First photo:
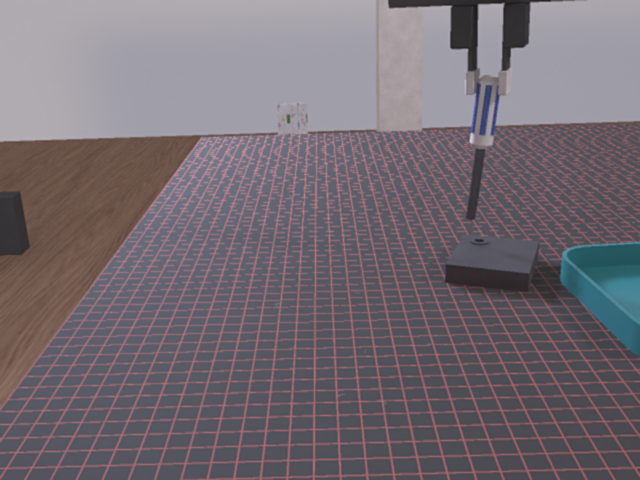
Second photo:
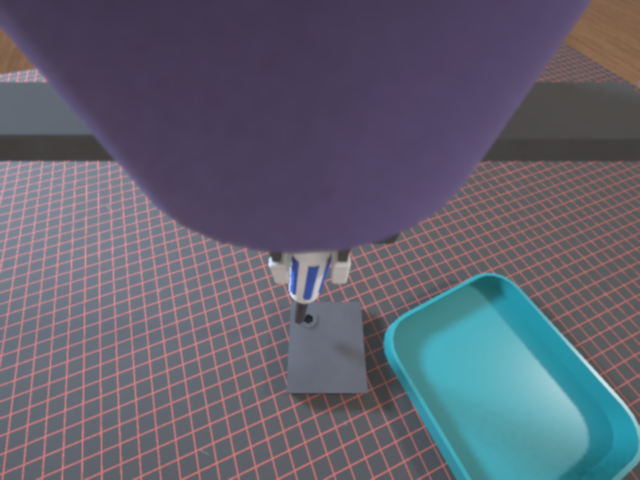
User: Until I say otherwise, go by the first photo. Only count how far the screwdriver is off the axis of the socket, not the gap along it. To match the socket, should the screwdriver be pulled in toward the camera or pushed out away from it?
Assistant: Pushed out

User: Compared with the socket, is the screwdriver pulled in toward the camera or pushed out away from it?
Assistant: Pulled in

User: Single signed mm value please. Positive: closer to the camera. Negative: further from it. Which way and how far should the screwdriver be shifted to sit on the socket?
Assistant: -3.9

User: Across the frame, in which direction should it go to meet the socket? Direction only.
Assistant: right

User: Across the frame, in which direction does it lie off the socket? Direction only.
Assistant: left

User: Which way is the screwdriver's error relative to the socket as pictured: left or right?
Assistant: Left

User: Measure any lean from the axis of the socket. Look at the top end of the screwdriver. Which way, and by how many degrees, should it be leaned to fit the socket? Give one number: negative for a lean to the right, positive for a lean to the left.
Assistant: +5°

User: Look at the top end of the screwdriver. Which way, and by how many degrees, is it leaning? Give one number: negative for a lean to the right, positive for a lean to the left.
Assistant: -5°
